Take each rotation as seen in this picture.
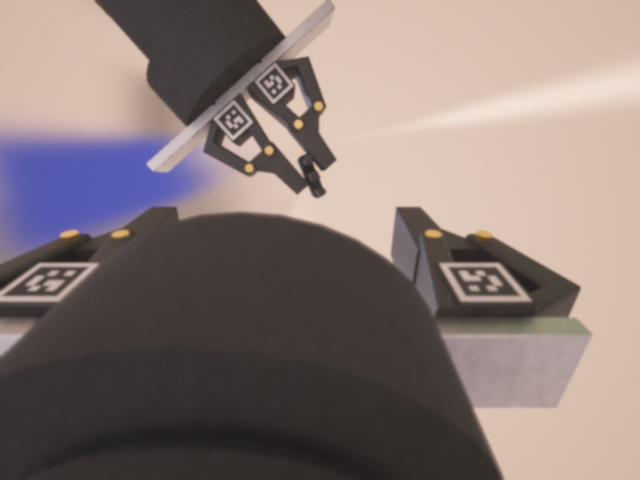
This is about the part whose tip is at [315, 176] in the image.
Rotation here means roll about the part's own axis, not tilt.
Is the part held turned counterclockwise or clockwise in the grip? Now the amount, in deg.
Clockwise, 18°

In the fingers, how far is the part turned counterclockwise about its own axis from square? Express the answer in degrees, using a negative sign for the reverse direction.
-18
